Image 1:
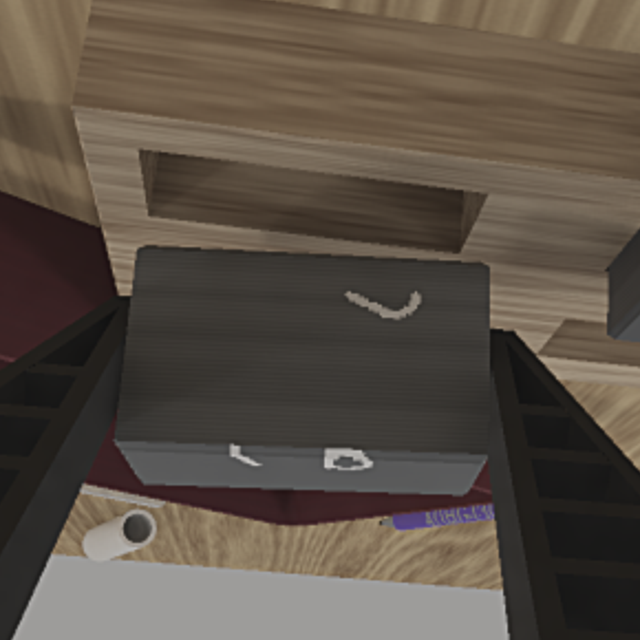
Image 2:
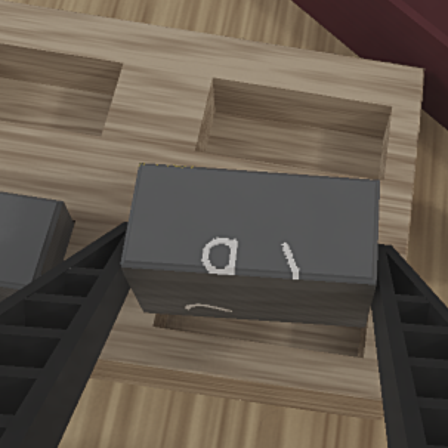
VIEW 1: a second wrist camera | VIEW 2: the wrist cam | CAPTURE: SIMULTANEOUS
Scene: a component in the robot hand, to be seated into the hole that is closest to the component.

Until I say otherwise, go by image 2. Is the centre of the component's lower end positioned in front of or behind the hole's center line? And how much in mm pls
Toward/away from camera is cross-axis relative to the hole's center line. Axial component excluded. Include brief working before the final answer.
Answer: Image 2: leading end at (260, 273), hole at (266, 295)
Image 1: leading end at (315, 280), hole at (311, 205)
Let g be the gap along the axis, d the offset away from image 2's camera, and s the offset to the right in image 2
s ≈ -1.6 mm
In image 2 it looks 4.3 mm out along the axis: 0.35 g + 0.94 d + 0.01 s = 4.3
In image 1 it looks 9.8 mm out along the axis: 0.91 g + 0.41 d + 0.05 s = 9.8
Solving: g = 10.6 mm, d = 0.7 mm
Answer: Behind, 0.7 mm
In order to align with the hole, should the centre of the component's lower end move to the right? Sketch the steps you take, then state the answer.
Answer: Leading end at (260, 273), hole at (266, 295)
Gap along the axis ≈ 10.5 mm
Pushed straight in, it lands at (259, 292)
Its miss has a component of 7.3 px to the left
Scale that way ≈ 4.66 px/mm
Offset = 7.3 / 4.66 = 1.6 mm
Answer: Yes
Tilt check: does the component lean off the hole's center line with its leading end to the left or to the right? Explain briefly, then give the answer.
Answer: Leading end at (260, 273)
20 mm back along its center line: (255, 233)
If it were straight, that would be at (260, 233)
The difference has a component of 5.0 px to the left
At about 5.53 px/mm, that's 5.0 / 5.53 = 0.9 mm
Its back end leans asin(0.9 / 20) = 3° that way, so its leading end points to the right
Answer: Right
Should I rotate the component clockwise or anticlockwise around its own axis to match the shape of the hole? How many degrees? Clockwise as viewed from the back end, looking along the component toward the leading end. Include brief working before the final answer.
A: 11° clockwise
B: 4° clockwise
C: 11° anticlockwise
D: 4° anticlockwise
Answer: Across its leading end, its midline runs from (157, 266) to (362, 281)
Matched to the hole, that would run from (158, 260) to (361, 287)
So it's rolled about 4° anticlockwise
Answer: B
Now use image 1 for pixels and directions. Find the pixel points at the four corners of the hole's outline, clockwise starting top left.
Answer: (137, 148), (489, 193), (459, 254), (148, 216)
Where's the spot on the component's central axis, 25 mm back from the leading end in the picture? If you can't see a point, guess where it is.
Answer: (305, 466)
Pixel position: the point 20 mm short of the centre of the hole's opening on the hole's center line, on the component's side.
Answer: (296, 346)
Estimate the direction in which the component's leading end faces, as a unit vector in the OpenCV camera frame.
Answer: [0.02, -0.93, 0.36]
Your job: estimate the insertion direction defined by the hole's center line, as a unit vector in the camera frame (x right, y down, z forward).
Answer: [0.06, -0.93, 0.36]
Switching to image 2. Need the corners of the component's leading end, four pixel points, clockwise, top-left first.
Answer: (163, 225), (364, 239), (360, 324), (150, 310)
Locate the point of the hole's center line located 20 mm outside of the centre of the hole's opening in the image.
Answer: (268, 259)
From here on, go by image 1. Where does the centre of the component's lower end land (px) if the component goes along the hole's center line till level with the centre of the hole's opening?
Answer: (323, 208)
